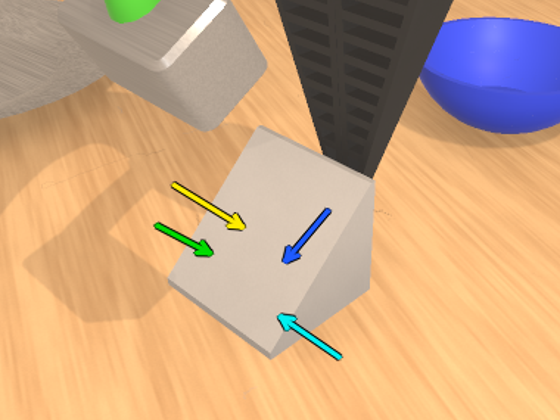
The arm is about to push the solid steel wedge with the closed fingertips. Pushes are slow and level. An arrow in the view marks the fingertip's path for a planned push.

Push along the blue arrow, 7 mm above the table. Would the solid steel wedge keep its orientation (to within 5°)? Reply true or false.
true
